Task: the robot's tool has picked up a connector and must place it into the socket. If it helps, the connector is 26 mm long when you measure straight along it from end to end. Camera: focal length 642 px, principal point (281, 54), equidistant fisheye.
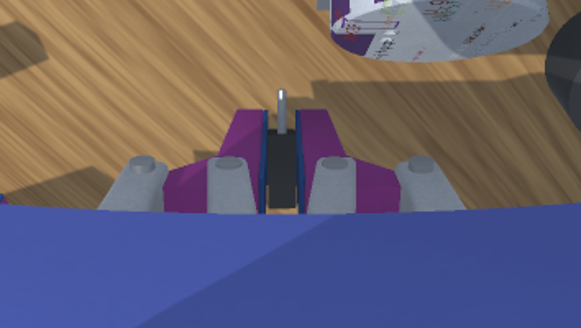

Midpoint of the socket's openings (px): (388, 36)
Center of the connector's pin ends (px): (281, 90)
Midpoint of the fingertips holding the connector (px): (281, 132)
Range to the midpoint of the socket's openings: 13.2 cm
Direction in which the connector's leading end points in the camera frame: [0.00, -1.00, -0.02]

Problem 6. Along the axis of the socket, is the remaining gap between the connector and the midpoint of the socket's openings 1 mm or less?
No
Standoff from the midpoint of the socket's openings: 8.1 mm
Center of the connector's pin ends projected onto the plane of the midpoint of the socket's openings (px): (281, 55)

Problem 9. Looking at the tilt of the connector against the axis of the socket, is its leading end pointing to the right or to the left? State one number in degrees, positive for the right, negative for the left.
+1

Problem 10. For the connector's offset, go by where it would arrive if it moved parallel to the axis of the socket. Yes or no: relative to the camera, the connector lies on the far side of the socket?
Yes

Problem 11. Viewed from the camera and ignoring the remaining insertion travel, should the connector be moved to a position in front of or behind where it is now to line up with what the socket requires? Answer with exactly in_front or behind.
in_front

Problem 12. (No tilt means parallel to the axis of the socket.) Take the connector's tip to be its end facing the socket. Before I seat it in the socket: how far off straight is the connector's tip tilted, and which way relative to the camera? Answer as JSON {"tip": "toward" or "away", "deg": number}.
{"tip": "toward", "deg": 17}

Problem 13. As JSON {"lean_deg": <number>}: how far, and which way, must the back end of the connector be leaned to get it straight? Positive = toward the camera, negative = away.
{"lean_deg": 17}
